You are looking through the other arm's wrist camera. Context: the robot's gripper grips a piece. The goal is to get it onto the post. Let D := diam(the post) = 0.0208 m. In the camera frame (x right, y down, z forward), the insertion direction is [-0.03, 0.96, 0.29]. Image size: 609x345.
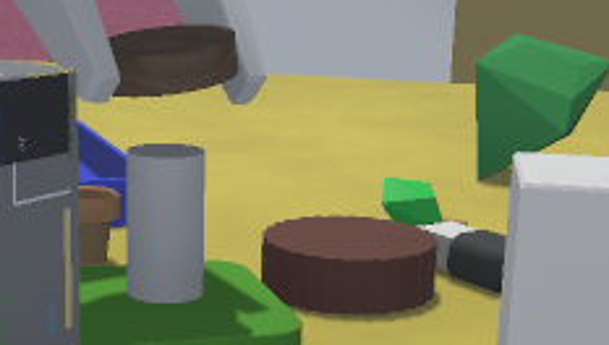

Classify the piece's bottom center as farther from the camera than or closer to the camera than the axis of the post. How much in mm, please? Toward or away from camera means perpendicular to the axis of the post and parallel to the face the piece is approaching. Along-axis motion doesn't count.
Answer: Unclear from this view: probably between 4 mm closer and 11 mm farther. A closer look or another angle would help.

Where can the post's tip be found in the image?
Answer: [166, 150]

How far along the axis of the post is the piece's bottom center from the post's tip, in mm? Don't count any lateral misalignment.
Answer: 18 mm

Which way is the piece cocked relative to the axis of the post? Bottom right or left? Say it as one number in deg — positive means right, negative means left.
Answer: 8

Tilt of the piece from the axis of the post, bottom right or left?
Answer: Right

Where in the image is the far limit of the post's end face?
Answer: [166, 143]

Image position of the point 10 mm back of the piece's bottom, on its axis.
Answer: [162, 41]

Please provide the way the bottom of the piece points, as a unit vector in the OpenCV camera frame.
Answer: [0.10, 0.92, 0.37]

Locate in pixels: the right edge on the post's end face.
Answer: [205, 151]

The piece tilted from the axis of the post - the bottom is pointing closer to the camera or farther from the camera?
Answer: Farther

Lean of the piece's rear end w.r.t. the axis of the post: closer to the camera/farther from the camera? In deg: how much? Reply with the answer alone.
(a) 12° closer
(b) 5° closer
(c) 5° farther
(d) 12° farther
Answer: b

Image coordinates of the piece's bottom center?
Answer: [166, 78]

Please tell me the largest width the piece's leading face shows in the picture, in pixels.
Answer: 145

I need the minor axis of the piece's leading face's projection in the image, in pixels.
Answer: 32

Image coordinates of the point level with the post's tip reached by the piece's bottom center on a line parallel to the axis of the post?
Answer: [166, 146]
